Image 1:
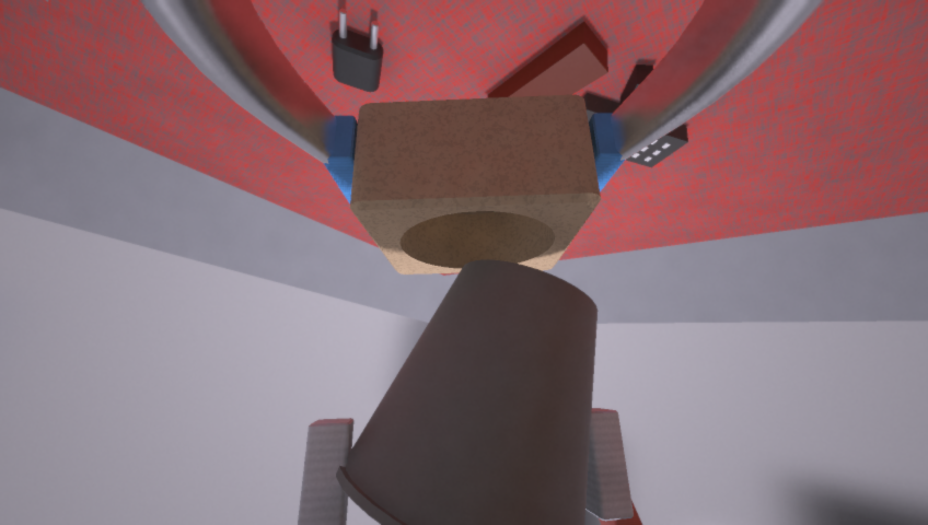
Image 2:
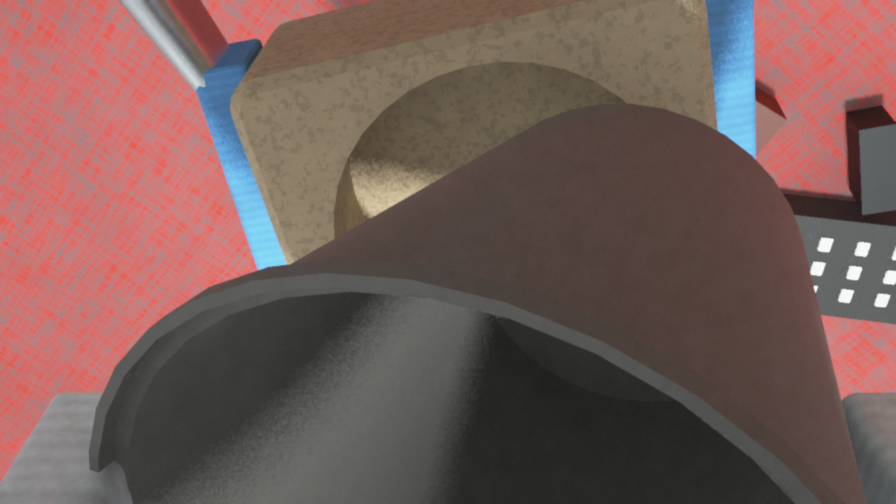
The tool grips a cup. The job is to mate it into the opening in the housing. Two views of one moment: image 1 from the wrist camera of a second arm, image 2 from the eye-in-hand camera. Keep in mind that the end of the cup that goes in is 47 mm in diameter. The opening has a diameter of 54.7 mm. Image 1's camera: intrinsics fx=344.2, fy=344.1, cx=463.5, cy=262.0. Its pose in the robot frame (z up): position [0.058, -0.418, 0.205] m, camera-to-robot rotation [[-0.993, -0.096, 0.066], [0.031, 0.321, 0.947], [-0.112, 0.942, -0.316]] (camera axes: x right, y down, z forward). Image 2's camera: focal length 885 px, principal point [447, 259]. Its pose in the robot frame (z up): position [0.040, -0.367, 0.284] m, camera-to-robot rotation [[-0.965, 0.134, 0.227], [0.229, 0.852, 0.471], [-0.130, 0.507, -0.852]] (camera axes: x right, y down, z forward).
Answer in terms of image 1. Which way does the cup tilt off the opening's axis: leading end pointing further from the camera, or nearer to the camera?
Further

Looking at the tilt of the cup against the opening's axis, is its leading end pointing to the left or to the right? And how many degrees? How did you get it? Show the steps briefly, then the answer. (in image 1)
Leading end at [525, 294]
50 mm back along its center line: [475, 448]
If it were straight, that would be at [538, 459]
The difference has a component of 62.6 px to the left
At about 3.43 px/mm, that's 62.6 / 3.43 = 18.3 mm
Its tail end leans asin(18.3 / 50) = 21° that way, so its leading end points to the right
Answer: Right, 21°
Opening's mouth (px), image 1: [477, 246]
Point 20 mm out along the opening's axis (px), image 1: [478, 300]
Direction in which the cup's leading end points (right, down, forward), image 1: [0.35, -0.87, 0.35]
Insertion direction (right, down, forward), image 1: [-0.02, -0.95, 0.32]
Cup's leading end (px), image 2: [624, 265]
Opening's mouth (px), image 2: [504, 229]
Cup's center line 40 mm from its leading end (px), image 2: [540, 447]
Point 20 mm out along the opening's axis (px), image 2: [513, 294]
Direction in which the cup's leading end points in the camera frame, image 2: [0.38, -0.47, 0.80]
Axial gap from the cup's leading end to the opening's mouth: 18.3 mm
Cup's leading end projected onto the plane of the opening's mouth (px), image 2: [604, 207]
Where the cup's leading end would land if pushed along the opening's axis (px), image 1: [521, 244]

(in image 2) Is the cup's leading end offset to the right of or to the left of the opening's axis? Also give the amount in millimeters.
Right, 16.0 mm

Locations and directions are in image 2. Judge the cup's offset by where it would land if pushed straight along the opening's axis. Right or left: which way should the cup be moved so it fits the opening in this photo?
left
